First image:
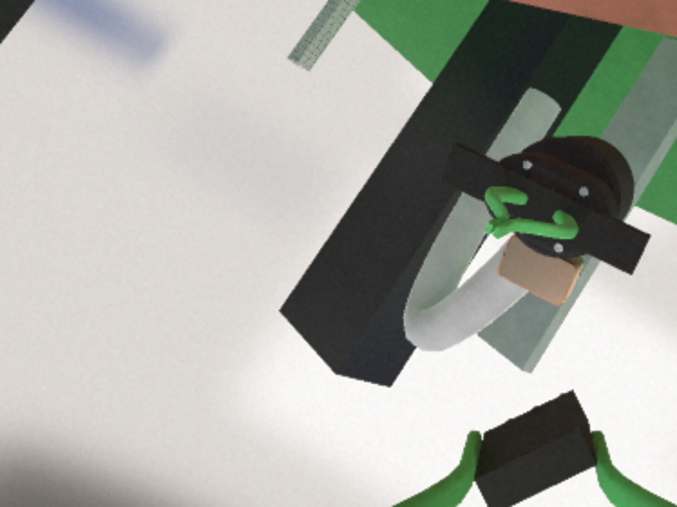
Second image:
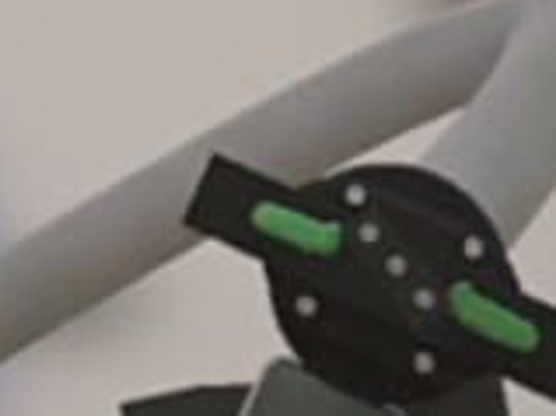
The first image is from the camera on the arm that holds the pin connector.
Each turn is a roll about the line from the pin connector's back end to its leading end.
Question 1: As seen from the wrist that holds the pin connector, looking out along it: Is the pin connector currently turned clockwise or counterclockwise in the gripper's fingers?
Counterclockwise
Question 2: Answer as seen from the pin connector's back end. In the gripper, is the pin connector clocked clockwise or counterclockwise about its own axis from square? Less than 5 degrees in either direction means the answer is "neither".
Counterclockwise
